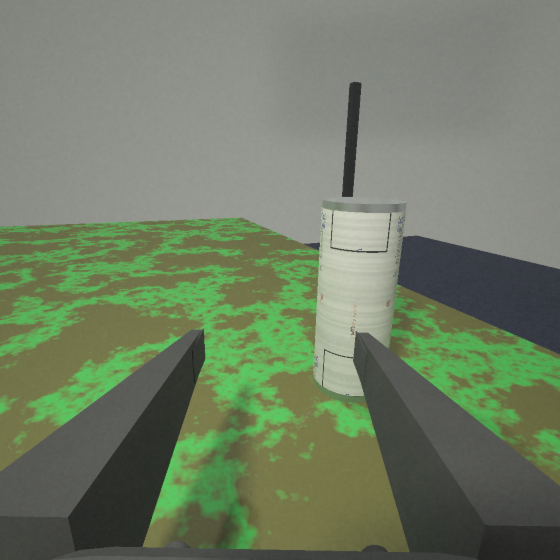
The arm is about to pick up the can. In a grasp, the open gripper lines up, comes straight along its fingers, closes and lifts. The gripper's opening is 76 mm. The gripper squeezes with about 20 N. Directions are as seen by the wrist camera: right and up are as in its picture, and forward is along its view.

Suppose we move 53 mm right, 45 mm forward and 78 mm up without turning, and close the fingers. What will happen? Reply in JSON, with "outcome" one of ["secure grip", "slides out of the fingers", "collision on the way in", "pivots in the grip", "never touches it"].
{"outcome": "secure grip"}
